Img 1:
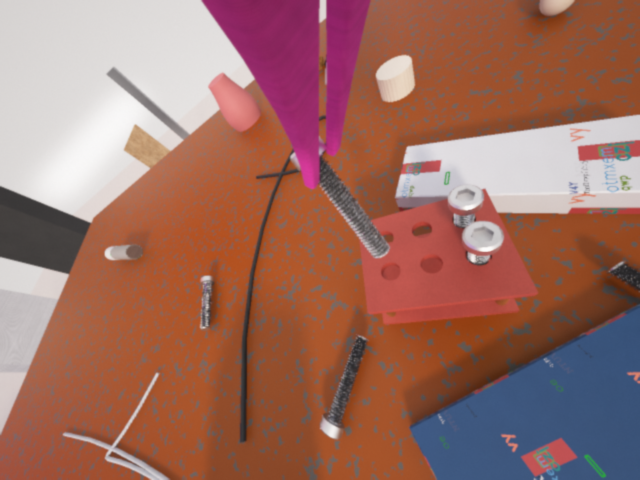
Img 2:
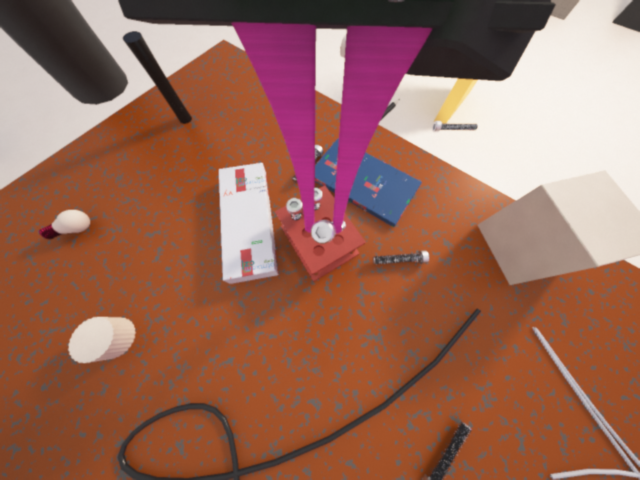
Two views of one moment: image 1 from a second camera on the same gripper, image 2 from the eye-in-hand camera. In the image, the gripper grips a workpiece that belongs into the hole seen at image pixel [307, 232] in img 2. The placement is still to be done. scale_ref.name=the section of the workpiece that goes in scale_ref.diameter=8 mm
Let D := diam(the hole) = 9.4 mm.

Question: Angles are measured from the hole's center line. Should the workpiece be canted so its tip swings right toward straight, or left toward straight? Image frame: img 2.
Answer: Left
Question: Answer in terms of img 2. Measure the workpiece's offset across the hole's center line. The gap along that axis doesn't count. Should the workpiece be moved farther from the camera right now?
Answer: Yes
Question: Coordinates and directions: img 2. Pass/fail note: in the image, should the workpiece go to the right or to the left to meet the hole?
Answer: To the left
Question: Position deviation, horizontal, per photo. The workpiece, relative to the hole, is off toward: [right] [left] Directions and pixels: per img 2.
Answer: Right
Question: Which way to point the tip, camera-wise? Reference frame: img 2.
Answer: Toward the camera.
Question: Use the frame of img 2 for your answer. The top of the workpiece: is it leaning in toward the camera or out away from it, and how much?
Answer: In toward the camera, 29 degrees
